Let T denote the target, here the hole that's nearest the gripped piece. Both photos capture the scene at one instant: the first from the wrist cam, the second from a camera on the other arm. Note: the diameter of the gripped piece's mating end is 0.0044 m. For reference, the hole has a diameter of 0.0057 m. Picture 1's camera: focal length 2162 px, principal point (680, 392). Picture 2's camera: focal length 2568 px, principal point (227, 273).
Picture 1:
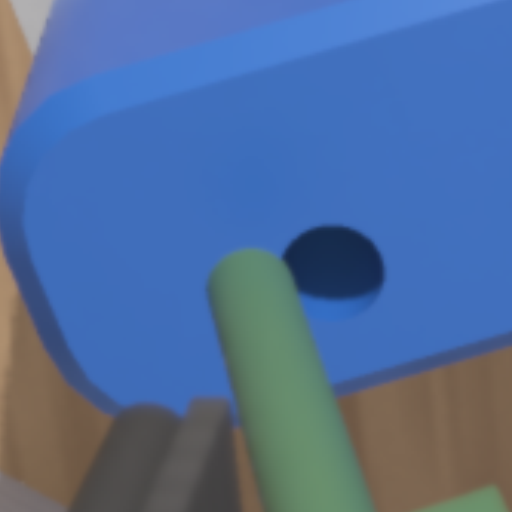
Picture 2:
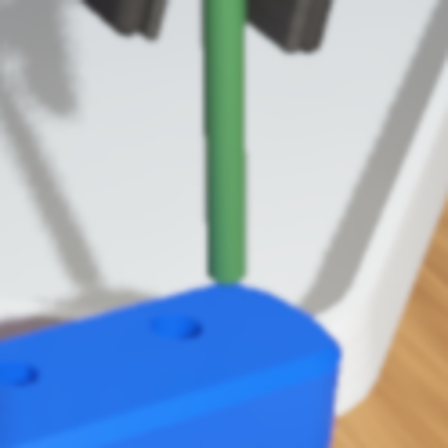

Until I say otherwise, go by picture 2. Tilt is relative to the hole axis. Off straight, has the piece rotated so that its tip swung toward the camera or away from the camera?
Away from the camera

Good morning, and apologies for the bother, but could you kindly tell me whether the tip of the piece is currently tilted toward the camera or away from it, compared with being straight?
Away

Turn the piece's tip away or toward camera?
toward

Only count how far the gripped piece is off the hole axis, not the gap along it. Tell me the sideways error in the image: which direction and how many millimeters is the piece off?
Right, 4.8 mm

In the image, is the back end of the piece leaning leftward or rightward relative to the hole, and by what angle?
Leftward, 6°

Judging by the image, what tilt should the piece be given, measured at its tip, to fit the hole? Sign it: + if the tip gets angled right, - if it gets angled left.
-6°

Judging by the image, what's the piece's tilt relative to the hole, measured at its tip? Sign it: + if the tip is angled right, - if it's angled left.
6°
